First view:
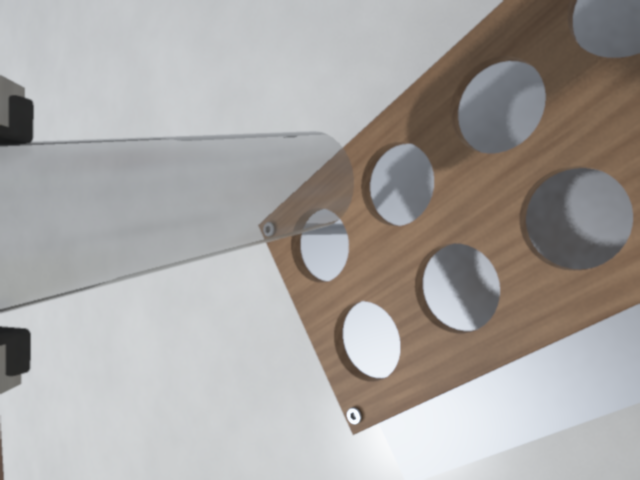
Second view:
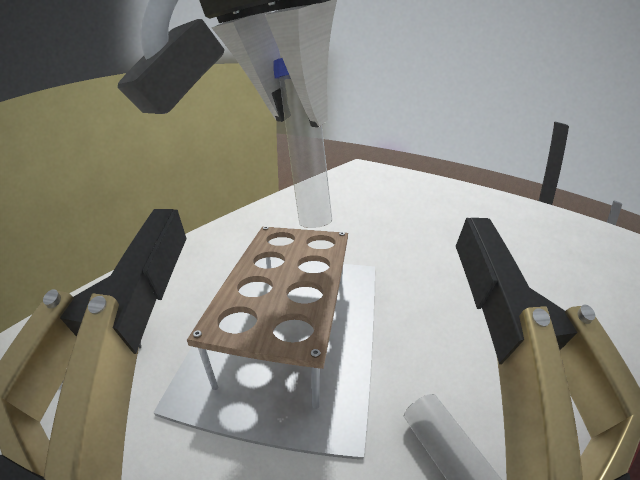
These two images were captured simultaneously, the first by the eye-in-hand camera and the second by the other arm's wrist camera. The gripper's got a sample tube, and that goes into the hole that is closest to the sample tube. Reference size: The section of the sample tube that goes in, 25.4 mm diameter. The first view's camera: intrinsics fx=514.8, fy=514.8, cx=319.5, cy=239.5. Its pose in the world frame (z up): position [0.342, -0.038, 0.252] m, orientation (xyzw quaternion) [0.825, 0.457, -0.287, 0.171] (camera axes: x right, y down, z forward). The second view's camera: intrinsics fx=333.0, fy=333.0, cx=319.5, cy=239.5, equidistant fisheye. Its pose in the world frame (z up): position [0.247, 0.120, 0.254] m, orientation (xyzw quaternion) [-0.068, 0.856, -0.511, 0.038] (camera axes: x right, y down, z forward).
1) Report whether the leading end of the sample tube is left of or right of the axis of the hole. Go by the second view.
Right
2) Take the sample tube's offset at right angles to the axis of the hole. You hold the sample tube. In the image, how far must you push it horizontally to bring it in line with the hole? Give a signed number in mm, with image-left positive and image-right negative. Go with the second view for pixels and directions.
+1.7 mm
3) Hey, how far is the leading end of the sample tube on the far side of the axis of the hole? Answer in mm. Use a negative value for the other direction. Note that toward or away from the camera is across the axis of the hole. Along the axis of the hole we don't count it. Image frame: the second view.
3.2
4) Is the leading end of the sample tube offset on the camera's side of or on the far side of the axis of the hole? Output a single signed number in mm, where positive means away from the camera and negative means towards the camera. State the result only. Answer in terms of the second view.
3.2
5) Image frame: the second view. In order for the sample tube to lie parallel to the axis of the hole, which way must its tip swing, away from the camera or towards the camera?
Away
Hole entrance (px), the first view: (395, 184)
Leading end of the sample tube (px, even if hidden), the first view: (317, 179)
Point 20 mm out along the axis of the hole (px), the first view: (359, 179)
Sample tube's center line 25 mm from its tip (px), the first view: (248, 190)
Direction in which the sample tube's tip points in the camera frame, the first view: [0.62, -0.18, 0.76]
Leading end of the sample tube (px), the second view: (315, 222)
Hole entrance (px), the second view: (313, 263)
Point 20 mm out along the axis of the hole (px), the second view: (313, 241)
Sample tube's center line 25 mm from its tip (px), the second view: (311, 190)
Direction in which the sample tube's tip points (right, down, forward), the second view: [0.12, 0.92, 0.37]
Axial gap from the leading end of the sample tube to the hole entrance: 34.7 mm
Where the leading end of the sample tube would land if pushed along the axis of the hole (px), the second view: (315, 261)
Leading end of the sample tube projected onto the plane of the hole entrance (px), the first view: (386, 187)
